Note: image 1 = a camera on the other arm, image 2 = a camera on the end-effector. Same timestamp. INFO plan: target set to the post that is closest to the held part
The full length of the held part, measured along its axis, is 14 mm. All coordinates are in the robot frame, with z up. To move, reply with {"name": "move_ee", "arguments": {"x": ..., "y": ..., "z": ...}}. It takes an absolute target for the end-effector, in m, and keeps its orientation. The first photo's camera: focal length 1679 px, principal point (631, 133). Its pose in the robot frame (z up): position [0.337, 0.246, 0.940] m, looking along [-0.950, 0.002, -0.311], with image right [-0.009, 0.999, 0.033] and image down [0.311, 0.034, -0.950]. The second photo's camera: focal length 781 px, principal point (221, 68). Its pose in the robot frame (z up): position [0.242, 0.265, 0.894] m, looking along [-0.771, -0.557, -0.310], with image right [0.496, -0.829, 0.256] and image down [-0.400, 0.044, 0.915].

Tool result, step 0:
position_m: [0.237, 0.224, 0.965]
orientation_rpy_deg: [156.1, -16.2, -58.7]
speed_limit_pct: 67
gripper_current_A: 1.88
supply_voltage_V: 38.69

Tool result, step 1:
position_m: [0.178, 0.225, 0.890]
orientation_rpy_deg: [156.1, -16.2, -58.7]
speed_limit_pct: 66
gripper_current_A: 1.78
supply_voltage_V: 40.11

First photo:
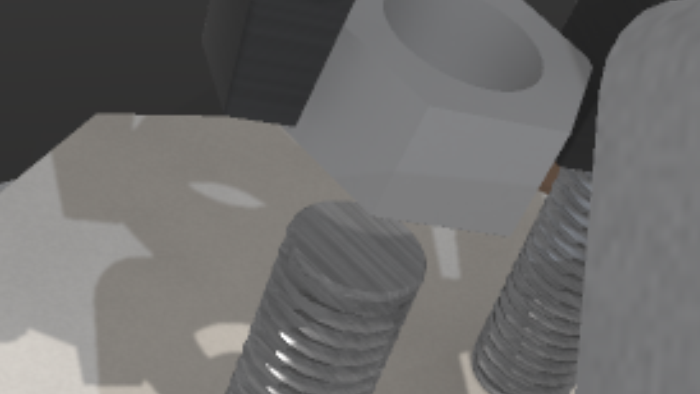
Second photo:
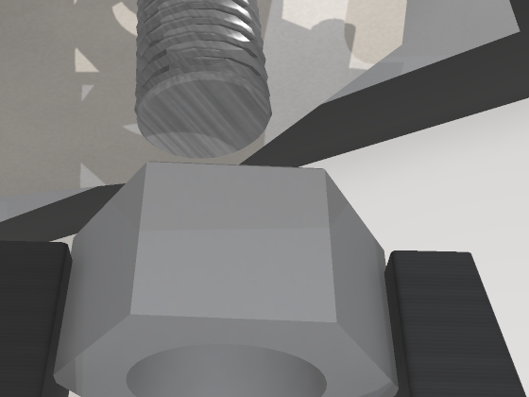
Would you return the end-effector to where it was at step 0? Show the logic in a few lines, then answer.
Now at [0.178, 0.225, 0.890]
Move by [0.059, -0.001, 0.075]
x: 0.178 + 0.059 = 0.237
y: 0.225 - 0.001 = 0.224
z: 0.890 + 0.075 = 0.965
=> {"name": "move_ee", "arguments": {"x": 0.237, "y": 0.224, "z": 0.965}}

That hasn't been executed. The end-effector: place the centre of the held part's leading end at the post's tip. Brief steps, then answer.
Now at [0.178, 0.225, 0.890]
Move by [-0.009, -0.007, -0.015]
x: 0.178 - 0.009 = 0.169
y: 0.225 - 0.007 = 0.218
z: 0.890 - 0.015 = 0.875
=> {"name": "move_ee", "arguments": {"x": 0.169, "y": 0.218, "z": 0.875}}

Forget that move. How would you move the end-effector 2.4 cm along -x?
{"name": "move_ee", "arguments": {"x": 0.154, "y": 0.225, "z": 0.890}}
